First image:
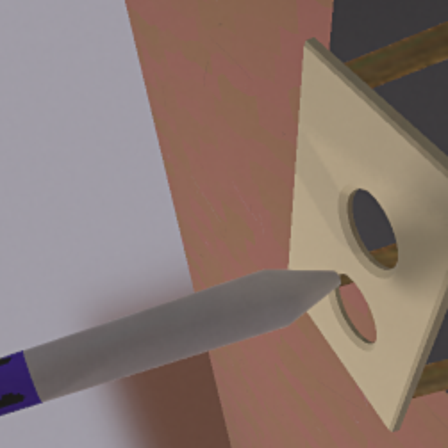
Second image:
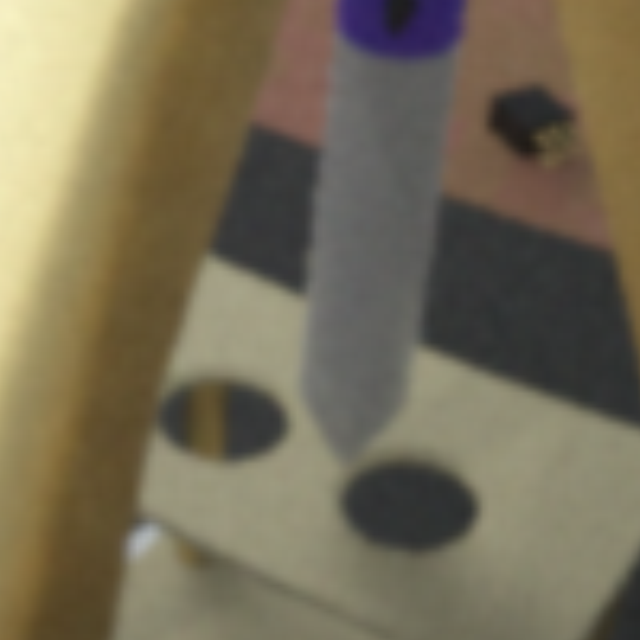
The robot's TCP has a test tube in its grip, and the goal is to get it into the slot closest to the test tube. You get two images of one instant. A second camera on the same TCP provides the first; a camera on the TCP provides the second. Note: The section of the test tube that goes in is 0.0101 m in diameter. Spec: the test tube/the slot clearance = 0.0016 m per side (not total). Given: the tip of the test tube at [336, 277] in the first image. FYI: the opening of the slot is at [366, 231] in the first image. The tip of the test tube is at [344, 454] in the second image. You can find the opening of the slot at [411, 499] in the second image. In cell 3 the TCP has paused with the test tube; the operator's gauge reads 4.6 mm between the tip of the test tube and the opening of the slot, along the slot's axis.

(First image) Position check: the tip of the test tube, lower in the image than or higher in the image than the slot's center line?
Lower
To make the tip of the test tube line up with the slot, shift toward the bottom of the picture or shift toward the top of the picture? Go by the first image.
Up
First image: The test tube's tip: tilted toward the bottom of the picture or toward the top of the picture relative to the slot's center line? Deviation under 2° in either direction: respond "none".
none
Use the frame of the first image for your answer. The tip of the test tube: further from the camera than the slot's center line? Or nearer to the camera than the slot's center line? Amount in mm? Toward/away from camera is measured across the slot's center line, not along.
Further, 4.0 mm
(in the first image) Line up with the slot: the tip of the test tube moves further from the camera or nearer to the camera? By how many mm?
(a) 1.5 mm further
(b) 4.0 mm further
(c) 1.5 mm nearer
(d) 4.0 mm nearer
d
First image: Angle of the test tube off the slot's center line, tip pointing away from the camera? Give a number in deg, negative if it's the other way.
1
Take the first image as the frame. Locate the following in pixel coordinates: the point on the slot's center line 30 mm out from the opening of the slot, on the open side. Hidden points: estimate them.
[161, 299]
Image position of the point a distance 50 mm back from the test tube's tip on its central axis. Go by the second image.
[399, 23]
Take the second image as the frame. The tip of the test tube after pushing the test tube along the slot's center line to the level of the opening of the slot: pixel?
[340, 486]
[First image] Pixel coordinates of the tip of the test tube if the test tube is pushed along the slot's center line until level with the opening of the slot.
[369, 267]
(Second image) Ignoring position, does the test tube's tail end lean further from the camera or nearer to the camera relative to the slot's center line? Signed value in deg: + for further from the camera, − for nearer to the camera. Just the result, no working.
-1
